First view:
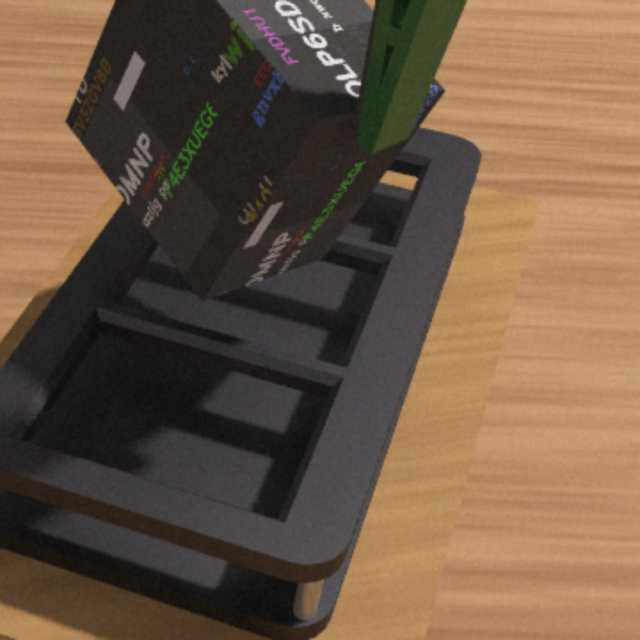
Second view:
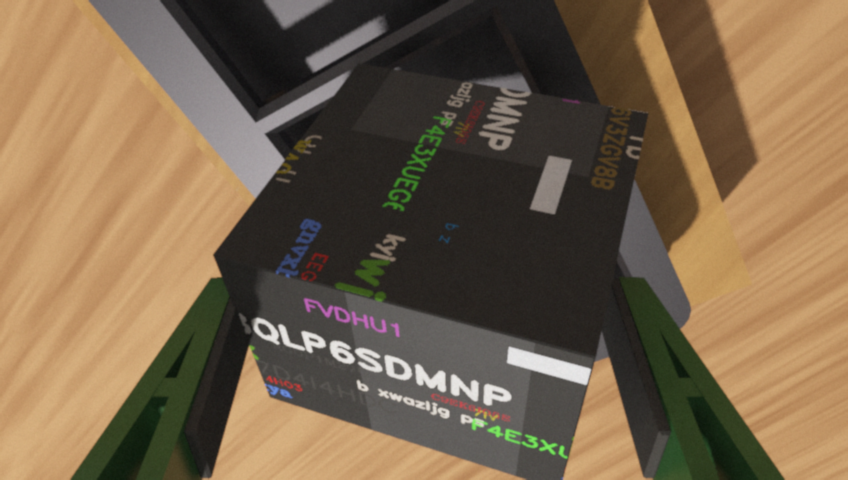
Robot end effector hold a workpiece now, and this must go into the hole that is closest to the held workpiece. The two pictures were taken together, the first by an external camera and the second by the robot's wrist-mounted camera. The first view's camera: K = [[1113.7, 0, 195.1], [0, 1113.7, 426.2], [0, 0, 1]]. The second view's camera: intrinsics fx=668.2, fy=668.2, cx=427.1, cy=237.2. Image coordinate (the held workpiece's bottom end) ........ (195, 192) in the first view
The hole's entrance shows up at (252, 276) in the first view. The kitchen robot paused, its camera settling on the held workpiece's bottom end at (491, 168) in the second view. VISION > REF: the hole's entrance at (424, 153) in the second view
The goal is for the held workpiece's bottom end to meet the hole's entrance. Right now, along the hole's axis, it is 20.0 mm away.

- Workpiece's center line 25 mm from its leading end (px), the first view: (238, 116)
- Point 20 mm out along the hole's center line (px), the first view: (259, 211)
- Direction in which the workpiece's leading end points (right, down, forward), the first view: [-0.39, 0.54, 0.74]
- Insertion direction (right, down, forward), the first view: [-0.05, 0.69, 0.72]
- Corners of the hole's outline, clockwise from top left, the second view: (275, 136), (492, 18), (569, 169), (370, 258)
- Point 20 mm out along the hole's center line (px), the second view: (422, 196)
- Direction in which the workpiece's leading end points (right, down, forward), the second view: [0.34, -0.69, 0.64]
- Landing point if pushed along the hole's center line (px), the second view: (486, 126)
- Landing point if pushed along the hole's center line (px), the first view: (191, 257)
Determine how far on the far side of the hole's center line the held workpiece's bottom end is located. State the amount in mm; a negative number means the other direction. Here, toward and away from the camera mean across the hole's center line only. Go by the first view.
6
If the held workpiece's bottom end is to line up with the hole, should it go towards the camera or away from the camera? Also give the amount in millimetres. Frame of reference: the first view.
6 mm towards
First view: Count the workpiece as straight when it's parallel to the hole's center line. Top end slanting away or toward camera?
toward
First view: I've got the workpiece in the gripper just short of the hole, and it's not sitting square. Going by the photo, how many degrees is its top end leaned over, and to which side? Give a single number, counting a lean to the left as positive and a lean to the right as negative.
-21°
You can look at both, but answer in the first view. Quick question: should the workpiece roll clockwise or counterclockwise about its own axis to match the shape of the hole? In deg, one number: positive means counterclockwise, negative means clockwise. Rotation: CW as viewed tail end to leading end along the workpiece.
30
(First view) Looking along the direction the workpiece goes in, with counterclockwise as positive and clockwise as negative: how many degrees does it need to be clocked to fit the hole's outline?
30°
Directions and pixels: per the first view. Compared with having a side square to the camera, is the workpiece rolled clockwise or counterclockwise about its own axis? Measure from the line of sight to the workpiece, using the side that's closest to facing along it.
Clockwise
